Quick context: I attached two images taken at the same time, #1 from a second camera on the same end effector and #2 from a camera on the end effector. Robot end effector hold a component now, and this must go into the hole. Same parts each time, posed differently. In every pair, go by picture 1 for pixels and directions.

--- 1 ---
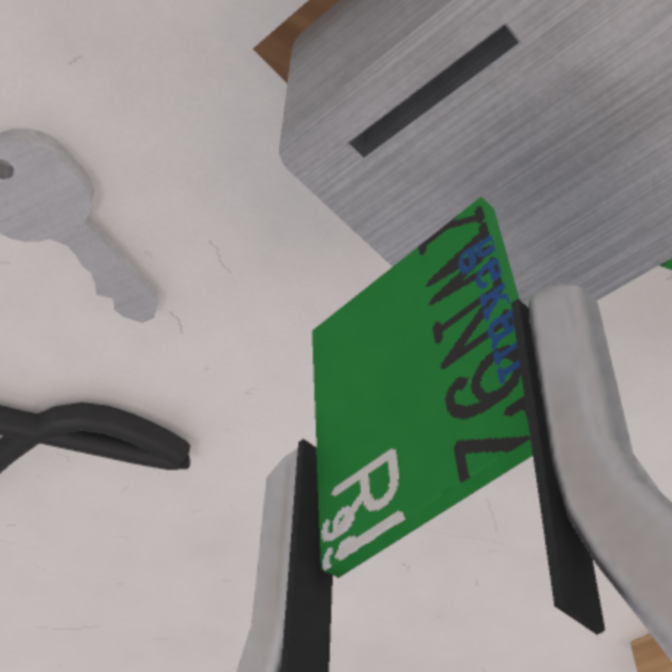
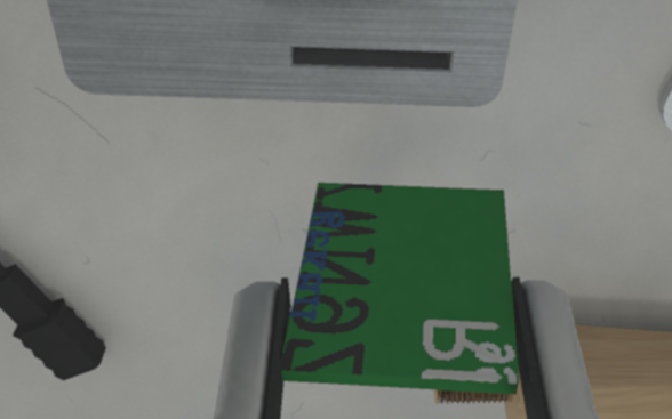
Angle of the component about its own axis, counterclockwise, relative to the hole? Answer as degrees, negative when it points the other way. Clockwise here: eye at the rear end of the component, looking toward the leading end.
3
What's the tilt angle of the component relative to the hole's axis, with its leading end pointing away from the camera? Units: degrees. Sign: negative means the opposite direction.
1
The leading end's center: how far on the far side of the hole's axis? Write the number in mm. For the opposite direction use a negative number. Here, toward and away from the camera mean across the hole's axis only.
2.2
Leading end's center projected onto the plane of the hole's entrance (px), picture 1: (395, 114)
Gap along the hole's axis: 31.5 mm

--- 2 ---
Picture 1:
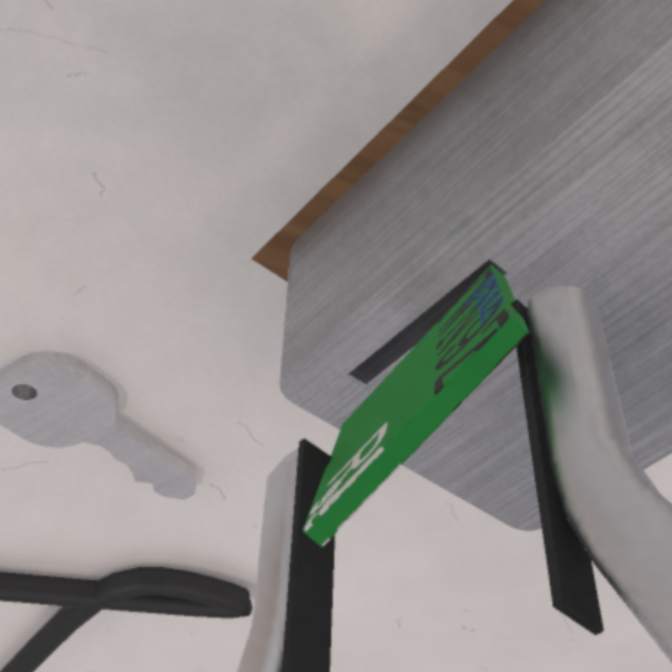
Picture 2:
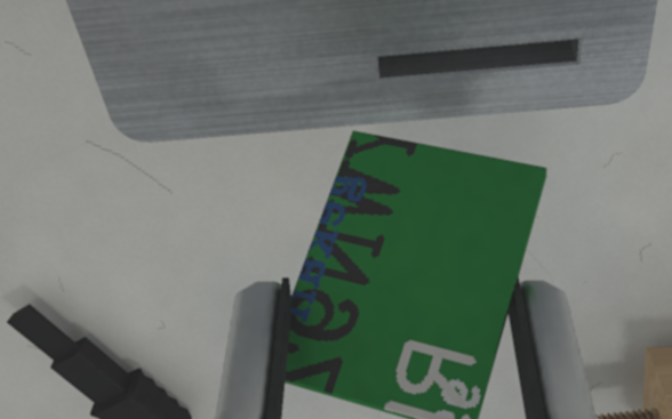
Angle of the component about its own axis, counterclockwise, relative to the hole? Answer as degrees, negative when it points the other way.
1
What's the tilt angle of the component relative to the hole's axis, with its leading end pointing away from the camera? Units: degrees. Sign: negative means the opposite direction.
33
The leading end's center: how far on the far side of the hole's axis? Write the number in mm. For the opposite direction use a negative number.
-7.1
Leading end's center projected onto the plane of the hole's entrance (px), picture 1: (418, 283)
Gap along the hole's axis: 11.5 mm

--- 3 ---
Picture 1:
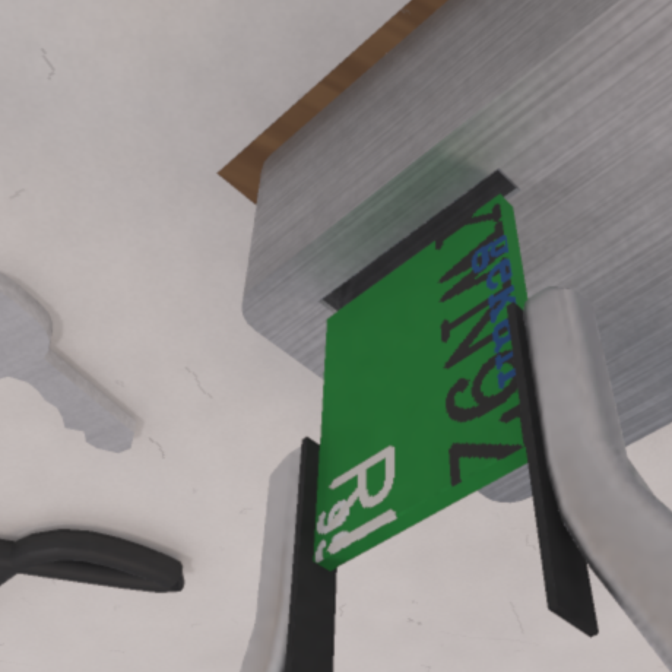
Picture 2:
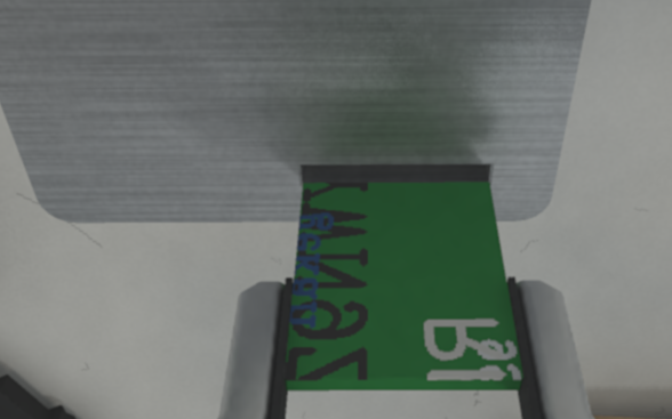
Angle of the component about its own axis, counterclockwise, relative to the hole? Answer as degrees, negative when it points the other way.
0
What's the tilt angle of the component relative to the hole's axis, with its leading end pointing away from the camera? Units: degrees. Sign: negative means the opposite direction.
0
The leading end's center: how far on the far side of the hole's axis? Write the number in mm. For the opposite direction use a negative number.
0.0
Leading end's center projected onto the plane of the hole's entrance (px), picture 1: (414, 248)
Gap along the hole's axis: 2.7 mm
